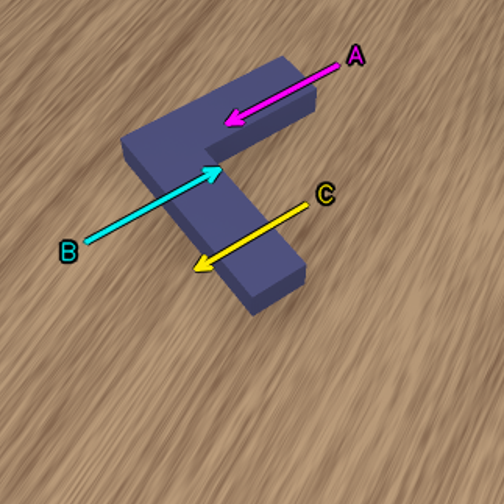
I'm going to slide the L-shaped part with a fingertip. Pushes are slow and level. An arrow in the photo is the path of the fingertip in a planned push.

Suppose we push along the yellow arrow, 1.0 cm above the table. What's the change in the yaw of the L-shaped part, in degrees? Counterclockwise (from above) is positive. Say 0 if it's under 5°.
-35
